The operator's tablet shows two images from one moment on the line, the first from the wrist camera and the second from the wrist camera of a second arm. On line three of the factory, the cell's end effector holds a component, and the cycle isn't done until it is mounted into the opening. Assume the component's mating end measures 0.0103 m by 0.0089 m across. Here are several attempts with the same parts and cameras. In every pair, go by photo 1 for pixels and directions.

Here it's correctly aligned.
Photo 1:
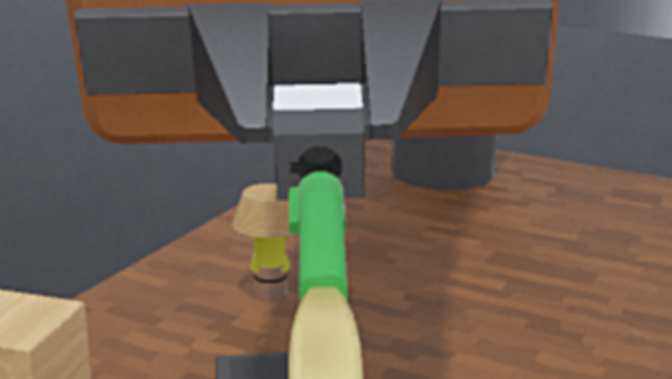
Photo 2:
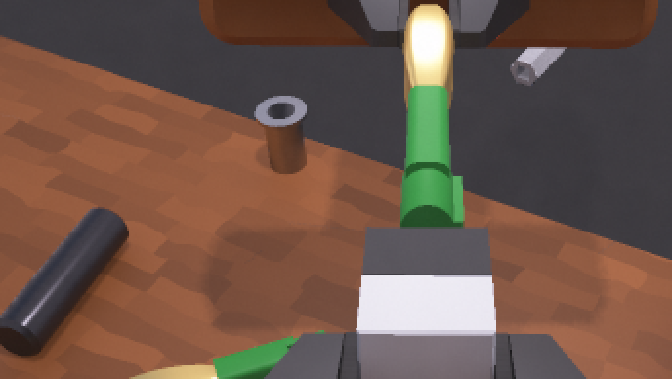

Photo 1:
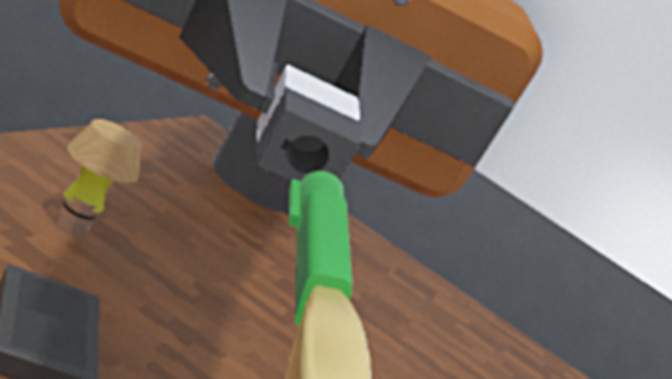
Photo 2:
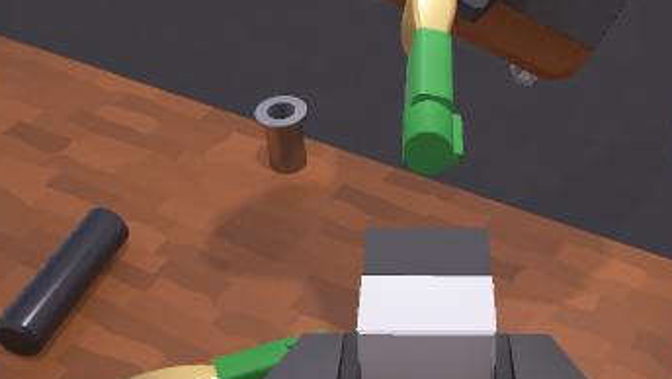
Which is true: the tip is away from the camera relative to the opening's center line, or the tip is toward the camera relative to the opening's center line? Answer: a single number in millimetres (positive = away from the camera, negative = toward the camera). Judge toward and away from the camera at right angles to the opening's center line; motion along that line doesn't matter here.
-4.6
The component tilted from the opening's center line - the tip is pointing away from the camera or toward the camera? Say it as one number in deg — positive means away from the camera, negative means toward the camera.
0
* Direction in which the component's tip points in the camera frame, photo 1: [-0.04, -0.53, 0.85]

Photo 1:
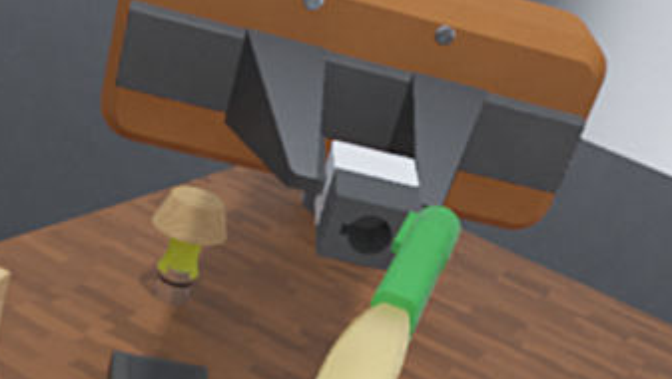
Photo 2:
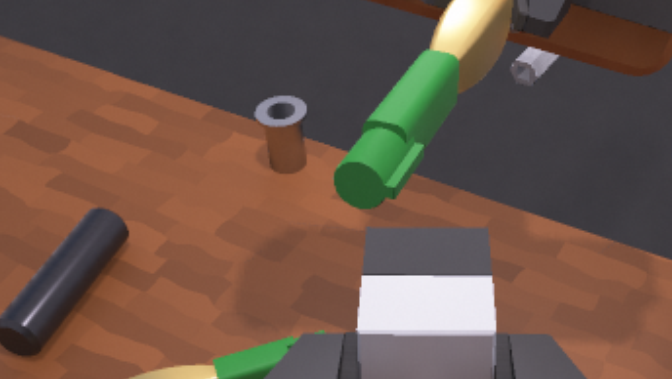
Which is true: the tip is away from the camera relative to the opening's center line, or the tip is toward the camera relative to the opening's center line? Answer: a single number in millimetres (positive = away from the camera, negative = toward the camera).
-4.2
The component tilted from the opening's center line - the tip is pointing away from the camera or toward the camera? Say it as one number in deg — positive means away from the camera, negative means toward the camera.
8
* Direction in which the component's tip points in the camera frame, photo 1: [0.27, -0.44, 0.86]
